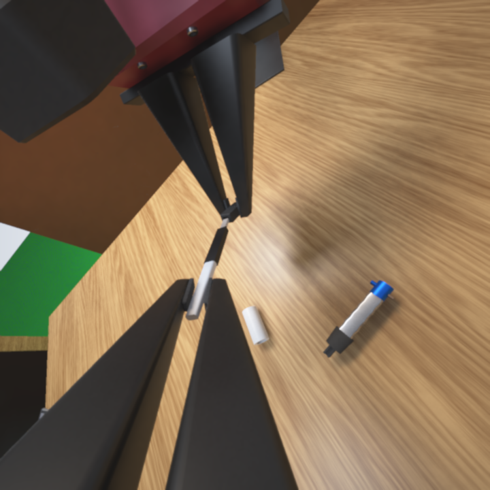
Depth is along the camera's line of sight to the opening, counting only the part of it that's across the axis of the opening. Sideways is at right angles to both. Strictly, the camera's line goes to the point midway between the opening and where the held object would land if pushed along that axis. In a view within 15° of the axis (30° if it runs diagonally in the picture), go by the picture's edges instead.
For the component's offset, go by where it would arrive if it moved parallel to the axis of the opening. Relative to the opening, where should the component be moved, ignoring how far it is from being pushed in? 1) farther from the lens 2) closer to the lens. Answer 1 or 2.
1

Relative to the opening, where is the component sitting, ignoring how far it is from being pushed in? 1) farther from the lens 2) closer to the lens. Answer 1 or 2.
2

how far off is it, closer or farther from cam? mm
closer, 2.0 mm

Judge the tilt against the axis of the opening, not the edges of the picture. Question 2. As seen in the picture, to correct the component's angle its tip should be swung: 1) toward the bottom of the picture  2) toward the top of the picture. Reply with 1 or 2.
1

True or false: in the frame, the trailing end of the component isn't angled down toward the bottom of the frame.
False

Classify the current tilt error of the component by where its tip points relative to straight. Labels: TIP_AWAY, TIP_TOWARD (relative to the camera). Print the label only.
TIP_AWAY

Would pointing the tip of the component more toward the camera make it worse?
No

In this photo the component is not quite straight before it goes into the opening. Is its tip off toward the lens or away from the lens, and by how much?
Away from the lens, 9.1°
